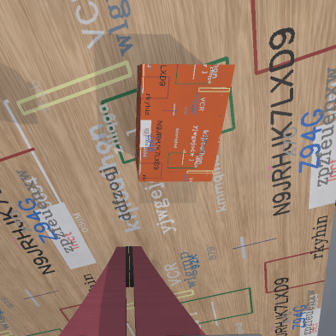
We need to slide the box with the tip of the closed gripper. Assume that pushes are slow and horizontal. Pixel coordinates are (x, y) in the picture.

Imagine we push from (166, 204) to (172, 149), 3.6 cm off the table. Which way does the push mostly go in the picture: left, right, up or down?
up

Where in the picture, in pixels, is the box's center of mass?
(173, 121)

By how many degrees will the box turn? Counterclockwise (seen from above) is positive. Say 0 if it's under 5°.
0
